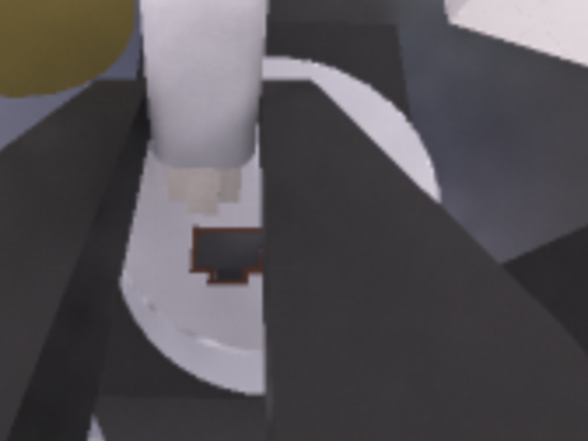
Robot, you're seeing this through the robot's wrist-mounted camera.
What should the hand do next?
Tilt the held Ethernet plug's rear end 2° left, pivoting on its tip. Move the held Ethernet plug 4 mm right. Then guide it straight in.
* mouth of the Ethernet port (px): [229, 250]
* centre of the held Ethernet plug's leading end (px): [204, 184]
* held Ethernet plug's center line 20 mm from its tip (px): [204, 112]
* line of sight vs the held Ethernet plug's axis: 31°
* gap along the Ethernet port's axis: 23 mm
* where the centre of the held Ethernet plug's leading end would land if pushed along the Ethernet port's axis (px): [209, 252]
